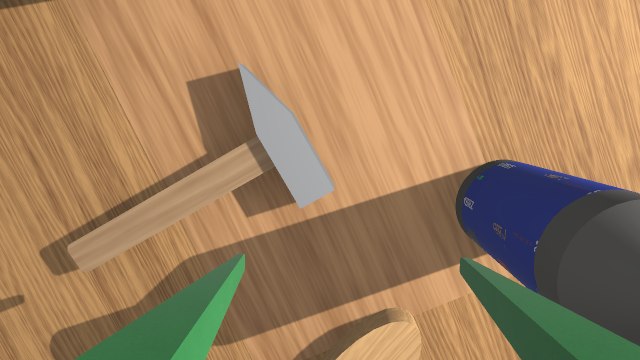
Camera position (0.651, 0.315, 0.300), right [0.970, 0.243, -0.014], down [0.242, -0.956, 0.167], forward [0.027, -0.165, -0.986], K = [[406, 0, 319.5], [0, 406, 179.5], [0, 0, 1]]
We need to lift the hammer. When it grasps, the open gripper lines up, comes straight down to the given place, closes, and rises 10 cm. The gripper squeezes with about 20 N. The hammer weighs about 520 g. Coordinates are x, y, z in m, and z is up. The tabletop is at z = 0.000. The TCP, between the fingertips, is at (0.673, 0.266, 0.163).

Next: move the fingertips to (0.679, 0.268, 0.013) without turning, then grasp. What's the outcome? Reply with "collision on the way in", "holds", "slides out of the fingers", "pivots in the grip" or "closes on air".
collision on the way in

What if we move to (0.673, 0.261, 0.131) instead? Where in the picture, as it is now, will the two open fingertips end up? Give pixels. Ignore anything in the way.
(257, 242) and (432, 245)

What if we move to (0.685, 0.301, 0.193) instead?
(294, 188) and (578, 192)

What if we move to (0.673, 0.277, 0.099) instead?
(274, 195) and (425, 197)

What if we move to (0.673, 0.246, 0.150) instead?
(240, 295) and (433, 299)
